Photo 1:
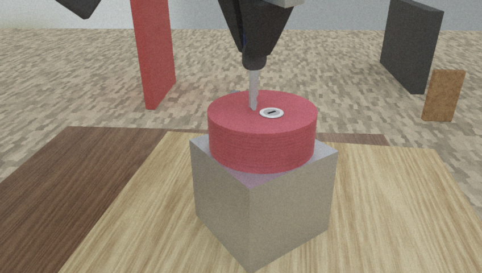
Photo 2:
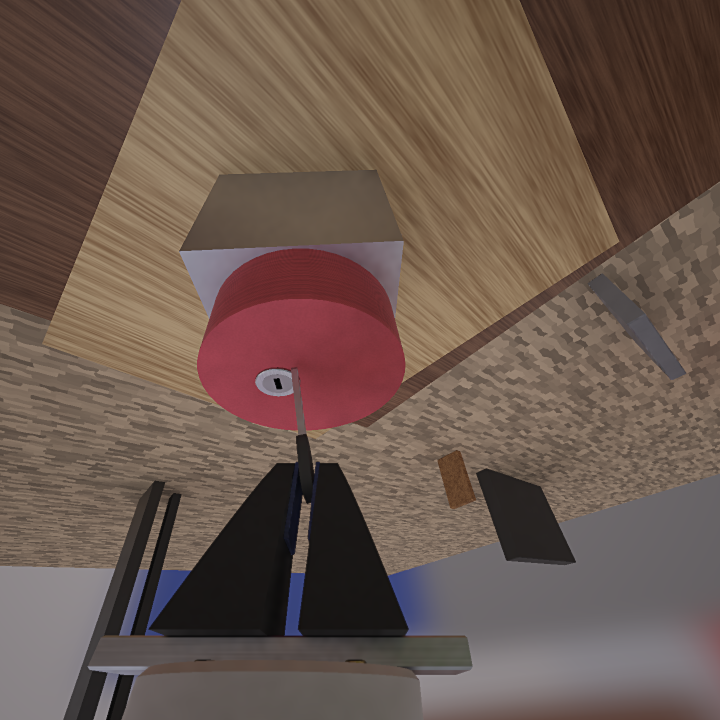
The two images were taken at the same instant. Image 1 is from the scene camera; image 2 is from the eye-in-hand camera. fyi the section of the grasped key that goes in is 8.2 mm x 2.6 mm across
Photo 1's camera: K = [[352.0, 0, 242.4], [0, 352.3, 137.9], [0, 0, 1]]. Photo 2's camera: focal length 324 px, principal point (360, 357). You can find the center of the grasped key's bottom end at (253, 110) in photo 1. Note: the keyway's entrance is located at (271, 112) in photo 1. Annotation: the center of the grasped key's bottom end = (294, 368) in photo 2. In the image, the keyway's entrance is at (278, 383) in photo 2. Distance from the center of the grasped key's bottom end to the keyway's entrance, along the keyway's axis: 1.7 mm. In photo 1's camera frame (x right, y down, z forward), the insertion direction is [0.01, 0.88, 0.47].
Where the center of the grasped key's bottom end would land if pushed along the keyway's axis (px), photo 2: (294, 365)
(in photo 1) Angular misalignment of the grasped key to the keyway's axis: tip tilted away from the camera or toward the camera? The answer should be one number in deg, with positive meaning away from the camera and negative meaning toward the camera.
-9
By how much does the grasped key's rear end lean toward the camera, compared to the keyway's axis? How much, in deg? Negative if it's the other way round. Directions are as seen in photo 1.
-9
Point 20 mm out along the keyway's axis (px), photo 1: (272, 89)
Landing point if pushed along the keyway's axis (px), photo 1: (253, 111)
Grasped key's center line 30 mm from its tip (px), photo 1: (254, 74)
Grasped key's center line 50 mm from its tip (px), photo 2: (308, 483)
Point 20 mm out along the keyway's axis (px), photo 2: (274, 420)
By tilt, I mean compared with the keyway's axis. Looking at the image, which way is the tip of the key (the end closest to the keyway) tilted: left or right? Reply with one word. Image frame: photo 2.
left
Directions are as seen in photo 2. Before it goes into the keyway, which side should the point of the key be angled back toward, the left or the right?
It should be angled back toward the right.
